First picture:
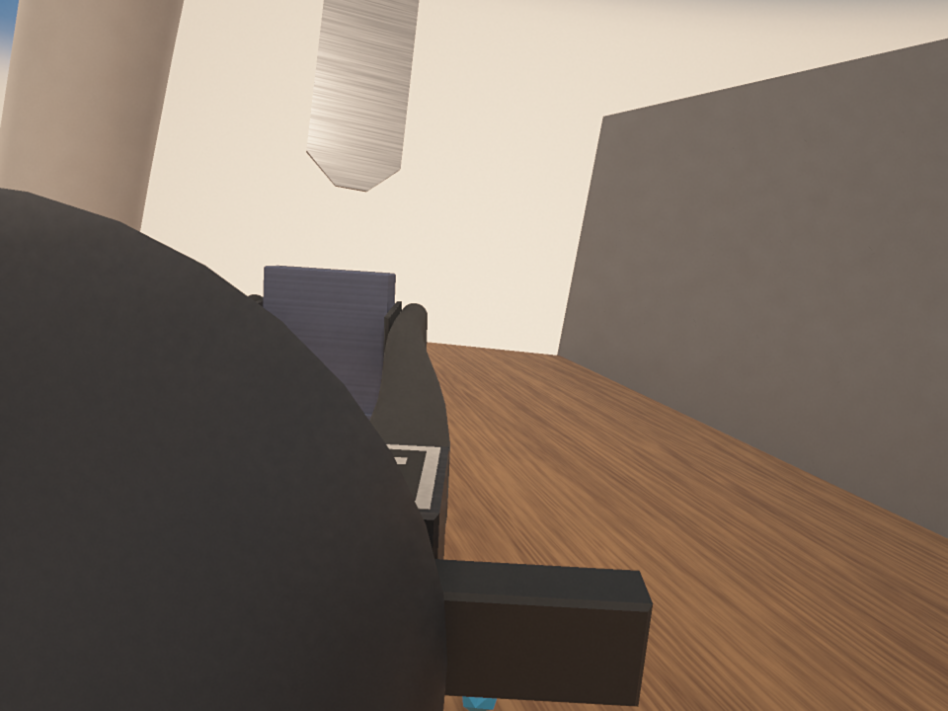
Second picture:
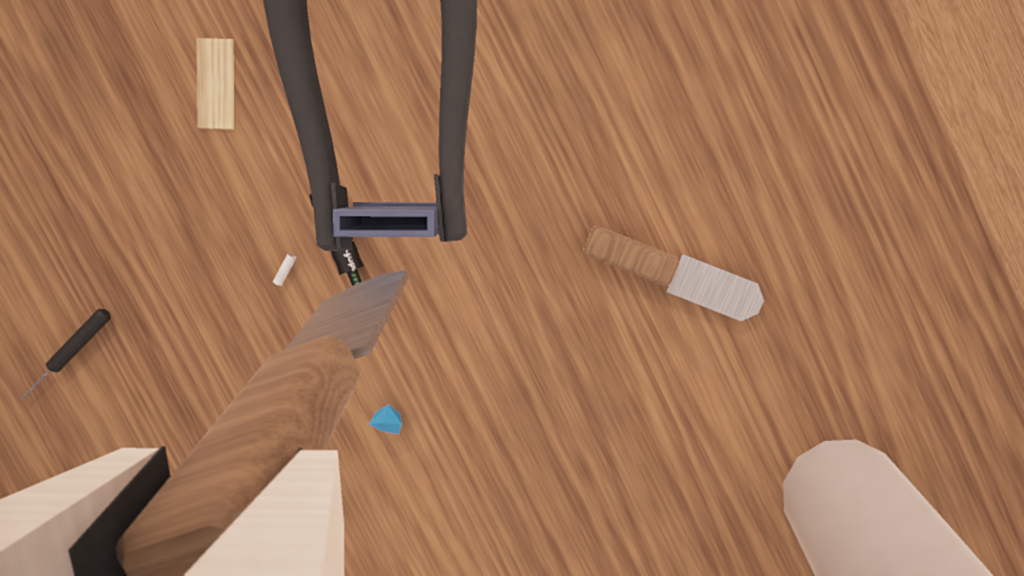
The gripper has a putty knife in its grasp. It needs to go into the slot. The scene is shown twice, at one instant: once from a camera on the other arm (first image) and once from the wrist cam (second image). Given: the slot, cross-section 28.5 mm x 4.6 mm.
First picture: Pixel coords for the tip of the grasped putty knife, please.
[351, 188]
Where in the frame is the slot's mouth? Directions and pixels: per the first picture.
[331, 269]
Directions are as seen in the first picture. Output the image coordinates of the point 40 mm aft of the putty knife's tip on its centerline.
[366, 48]
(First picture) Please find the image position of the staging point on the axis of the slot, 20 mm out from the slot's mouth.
[333, 190]
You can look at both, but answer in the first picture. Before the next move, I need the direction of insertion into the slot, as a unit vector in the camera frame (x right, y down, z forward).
[-0.06, 0.99, 0.16]
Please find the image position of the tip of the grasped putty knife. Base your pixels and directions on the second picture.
[371, 280]
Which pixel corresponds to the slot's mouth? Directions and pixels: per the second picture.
[383, 223]
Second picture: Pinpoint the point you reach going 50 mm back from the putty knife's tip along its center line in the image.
[325, 351]
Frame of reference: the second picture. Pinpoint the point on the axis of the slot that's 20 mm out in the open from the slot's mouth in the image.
[371, 227]
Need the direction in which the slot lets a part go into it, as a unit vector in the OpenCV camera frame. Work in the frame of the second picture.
[-0.01, -0.13, 0.99]
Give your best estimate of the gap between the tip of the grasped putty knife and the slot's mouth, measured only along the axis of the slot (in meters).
0.0221 m
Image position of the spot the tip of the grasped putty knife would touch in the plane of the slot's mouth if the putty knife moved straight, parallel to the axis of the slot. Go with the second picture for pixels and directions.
[384, 271]
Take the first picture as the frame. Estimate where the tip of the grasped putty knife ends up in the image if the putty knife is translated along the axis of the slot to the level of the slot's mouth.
[348, 268]
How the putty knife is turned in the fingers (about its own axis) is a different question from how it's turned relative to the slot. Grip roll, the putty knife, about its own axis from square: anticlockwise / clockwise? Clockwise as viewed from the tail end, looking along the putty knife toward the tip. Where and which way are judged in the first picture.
anticlockwise
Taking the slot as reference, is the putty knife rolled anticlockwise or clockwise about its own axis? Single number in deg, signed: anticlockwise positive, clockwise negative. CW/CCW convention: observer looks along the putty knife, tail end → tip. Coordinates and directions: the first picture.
+22
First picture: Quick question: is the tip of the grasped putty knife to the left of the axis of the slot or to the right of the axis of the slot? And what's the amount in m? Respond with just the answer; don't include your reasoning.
right, 0.0047 m
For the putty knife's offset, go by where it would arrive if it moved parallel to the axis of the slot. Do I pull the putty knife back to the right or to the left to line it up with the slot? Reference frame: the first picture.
left
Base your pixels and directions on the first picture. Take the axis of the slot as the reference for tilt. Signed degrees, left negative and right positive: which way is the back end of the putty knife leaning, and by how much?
+5°
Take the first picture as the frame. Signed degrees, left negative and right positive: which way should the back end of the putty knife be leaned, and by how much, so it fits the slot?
-5°
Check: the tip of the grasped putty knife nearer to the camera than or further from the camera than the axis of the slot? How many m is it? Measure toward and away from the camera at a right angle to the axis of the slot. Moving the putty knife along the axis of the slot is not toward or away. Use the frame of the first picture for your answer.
further, 0.0149 m
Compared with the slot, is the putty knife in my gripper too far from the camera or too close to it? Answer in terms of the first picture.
It's too far from the camera.
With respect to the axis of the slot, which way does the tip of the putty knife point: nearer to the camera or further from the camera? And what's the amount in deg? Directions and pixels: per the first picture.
nearer, 10 degrees
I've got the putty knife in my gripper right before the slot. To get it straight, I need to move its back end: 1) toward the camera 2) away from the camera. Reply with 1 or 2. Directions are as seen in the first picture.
1
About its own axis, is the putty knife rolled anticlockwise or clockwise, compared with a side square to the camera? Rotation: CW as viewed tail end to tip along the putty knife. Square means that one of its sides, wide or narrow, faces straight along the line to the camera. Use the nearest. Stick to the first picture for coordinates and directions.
anticlockwise
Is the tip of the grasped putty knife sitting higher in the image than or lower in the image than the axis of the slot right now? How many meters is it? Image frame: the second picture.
lower, 0.0156 m
